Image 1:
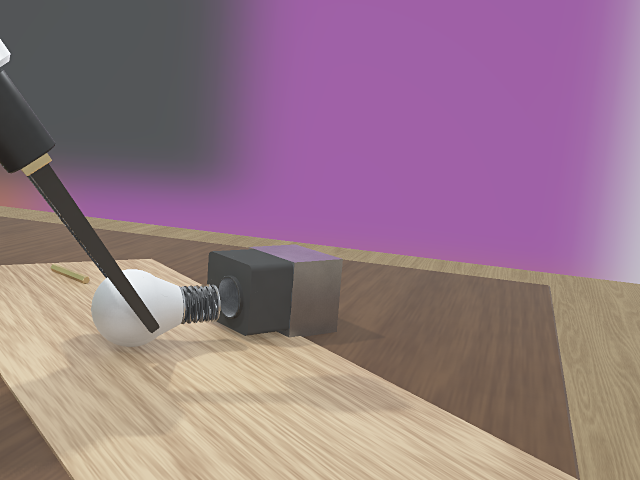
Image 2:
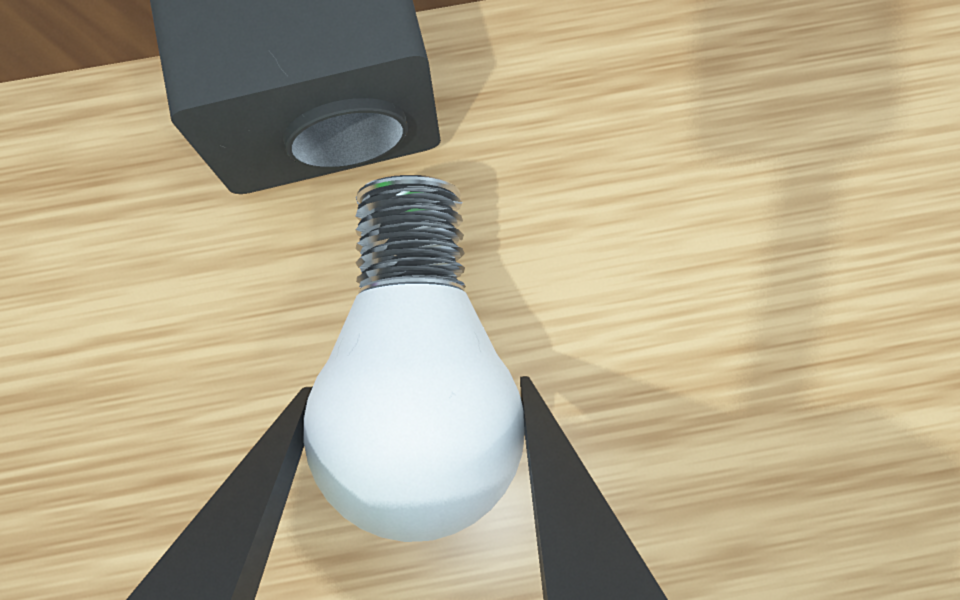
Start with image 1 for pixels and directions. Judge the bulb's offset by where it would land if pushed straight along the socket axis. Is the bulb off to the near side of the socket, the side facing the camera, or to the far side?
near
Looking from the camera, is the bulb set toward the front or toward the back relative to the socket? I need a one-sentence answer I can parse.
It is set toward the front.
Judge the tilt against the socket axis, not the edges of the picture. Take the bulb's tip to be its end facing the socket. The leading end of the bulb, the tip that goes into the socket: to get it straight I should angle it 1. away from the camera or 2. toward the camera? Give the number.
1
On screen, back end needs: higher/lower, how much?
Lower, 2°
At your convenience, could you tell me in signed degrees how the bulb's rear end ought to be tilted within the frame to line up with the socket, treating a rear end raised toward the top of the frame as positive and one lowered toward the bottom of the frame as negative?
-2°
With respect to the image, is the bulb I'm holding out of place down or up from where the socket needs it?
down
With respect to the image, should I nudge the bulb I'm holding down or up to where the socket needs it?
up
